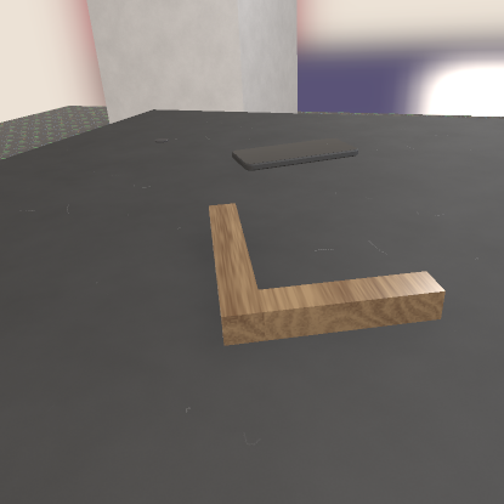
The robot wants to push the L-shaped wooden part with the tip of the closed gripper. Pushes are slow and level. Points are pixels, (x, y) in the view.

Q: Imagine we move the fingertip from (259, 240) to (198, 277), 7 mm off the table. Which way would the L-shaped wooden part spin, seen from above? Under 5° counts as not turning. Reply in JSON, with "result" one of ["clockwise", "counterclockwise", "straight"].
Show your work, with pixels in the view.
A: In the view, it goes mostly left.
The center of mass is at (270, 274). Projected to the push's height, it's at (271, 278).
The push's line passes above the center of mass.
Pushing left, above the center of mass, turns it counterclockwise.
Answer: {"result": "counterclockwise"}
